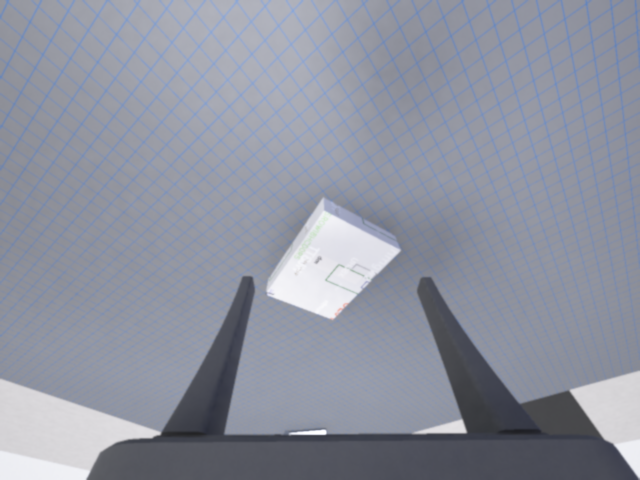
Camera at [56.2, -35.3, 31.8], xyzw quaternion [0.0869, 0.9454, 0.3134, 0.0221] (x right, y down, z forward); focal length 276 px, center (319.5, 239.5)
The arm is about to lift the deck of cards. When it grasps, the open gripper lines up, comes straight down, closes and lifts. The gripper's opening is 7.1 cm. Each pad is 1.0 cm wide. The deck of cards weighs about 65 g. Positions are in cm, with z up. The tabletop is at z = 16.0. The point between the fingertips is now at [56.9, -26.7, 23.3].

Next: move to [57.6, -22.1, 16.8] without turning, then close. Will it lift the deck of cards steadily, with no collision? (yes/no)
no

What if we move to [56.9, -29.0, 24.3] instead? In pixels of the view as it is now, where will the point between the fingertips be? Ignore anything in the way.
[329, 258]
